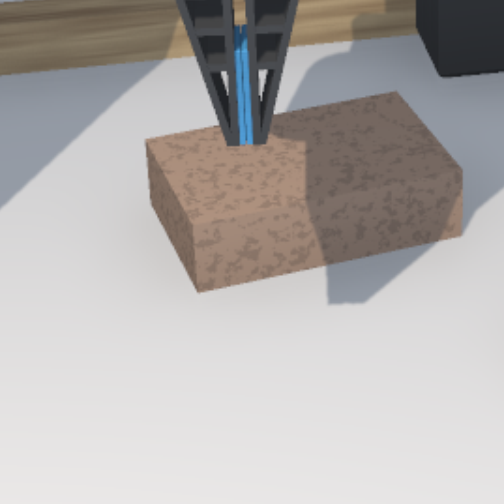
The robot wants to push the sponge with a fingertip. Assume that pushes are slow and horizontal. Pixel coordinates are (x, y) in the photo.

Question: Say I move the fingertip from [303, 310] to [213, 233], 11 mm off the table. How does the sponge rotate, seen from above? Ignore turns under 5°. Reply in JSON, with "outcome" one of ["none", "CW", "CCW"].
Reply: {"outcome": "CW"}
